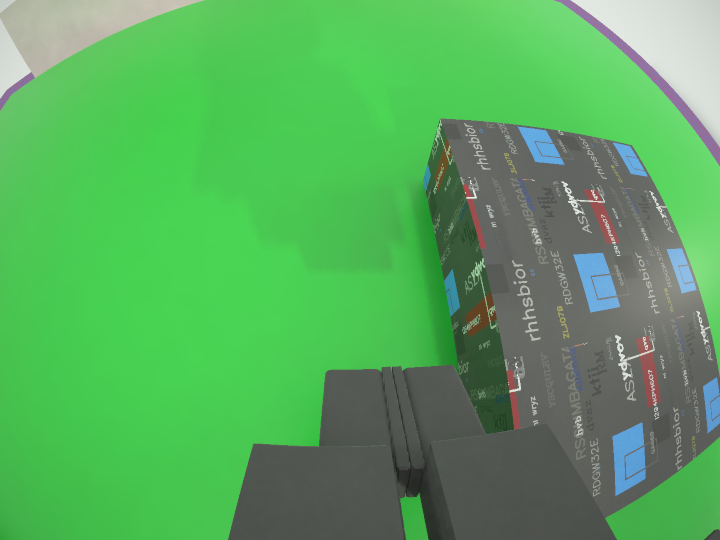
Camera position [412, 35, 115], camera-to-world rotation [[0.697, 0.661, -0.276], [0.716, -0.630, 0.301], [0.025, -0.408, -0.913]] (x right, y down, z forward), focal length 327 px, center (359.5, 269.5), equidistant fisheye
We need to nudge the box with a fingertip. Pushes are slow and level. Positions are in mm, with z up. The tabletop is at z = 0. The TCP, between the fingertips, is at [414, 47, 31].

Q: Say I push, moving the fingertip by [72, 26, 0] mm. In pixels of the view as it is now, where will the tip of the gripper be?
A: [607, 464]

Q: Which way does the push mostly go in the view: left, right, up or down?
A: right

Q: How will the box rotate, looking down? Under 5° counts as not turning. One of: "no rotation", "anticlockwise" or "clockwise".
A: anticlockwise
